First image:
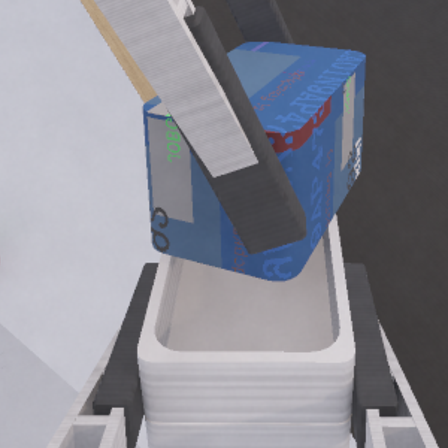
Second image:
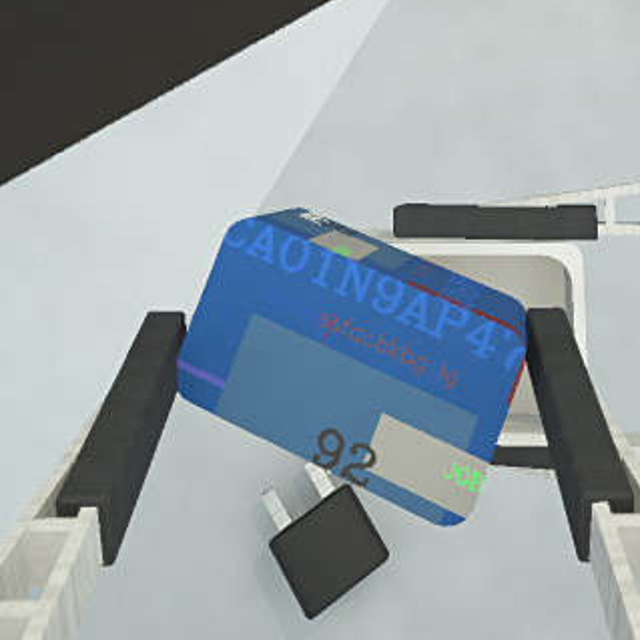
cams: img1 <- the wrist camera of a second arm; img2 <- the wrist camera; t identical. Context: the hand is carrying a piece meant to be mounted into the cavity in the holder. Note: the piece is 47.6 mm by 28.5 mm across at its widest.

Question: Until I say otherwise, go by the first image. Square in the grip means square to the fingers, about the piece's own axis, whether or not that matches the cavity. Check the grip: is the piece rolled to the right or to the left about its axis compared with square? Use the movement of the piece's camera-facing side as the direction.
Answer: Left

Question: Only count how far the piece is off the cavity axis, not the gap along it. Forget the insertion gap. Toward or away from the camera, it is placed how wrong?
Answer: Too far away from the camera

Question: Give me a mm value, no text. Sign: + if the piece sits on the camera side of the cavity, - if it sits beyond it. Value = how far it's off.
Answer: -10

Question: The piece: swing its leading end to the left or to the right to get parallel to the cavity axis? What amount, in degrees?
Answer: 0°

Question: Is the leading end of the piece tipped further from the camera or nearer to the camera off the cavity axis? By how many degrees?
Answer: Nearer, 5°

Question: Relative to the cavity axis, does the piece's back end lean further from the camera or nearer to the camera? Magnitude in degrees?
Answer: Further, 5°

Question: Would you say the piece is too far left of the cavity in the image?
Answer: No

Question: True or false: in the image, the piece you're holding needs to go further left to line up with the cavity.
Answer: True

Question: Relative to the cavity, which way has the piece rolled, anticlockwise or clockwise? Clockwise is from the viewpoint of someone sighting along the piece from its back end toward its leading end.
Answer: Clockwise

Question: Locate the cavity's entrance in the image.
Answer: (251, 247)

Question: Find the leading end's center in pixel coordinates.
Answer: (267, 200)

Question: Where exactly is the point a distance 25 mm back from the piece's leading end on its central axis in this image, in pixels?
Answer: (266, 84)

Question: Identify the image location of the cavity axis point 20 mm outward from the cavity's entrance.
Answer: (249, 157)

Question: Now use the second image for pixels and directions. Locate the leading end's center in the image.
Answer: (377, 328)

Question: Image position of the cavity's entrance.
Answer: (434, 342)

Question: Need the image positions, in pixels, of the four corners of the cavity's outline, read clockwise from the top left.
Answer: (297, 254), (571, 255), (578, 434), (296, 429)

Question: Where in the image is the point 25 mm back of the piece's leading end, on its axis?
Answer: (345, 363)

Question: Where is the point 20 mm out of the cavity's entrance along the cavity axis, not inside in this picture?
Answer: (430, 370)

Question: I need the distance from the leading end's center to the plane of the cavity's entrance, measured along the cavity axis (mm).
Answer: 4 mm

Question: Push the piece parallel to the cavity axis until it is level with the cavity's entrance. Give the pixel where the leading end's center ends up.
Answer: (379, 324)

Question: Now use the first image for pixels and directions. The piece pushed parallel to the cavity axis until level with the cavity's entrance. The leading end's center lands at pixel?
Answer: (267, 216)

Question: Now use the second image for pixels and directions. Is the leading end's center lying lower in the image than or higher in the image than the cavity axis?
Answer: Higher

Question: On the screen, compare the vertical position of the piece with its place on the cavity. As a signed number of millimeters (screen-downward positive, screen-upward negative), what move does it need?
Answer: +3 mm

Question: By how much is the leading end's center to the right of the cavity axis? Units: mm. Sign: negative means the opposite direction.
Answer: -10

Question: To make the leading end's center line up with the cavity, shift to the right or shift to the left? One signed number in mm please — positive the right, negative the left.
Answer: 10
